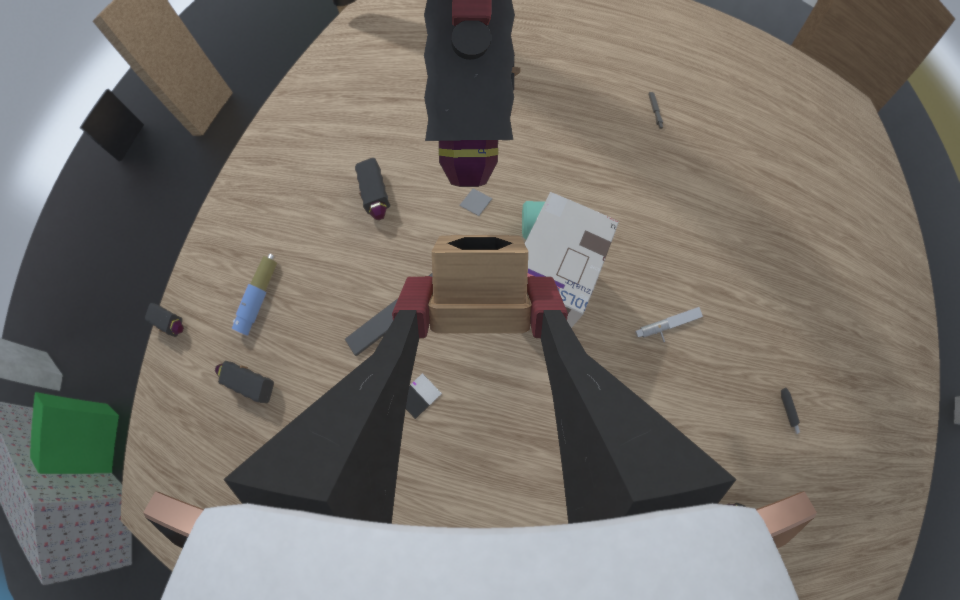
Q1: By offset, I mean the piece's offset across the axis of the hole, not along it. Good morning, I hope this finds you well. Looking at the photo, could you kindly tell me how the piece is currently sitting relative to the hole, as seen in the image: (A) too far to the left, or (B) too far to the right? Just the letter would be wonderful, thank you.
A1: A
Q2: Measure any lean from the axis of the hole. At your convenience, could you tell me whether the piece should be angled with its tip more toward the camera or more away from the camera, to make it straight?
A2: Toward
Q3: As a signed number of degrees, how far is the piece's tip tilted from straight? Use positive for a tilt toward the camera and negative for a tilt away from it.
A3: -6°
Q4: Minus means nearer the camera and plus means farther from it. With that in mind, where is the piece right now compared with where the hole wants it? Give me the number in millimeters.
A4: +3.8 mm
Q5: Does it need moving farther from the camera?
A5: No.
